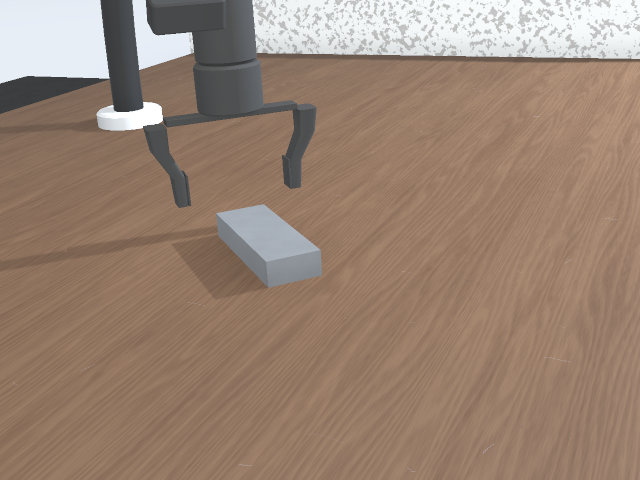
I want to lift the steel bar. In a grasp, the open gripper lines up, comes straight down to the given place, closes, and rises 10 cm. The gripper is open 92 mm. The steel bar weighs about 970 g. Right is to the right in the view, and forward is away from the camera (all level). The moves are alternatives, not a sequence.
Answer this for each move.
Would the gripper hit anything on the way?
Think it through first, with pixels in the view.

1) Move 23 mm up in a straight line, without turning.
Path of the gripper's tip: [239, 194] to [236, 170]
Height above the table: 31 mm to 53 mm
Nothing is in the way.
Answer: No

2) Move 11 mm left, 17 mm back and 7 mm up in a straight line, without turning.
Path of the gripper's tip: [239, 194] to [224, 194]
Height above the table: 31 mm to 37 mm
Nothing is in the way.
Answer: No

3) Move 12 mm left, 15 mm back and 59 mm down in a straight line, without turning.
Path of the gripper's tip: [239, 194] to [230, 261]
Height above the table: 31 mm to -28 mm
After 32 mm, a finger hits the table at [286, 223].
Answer: Yes
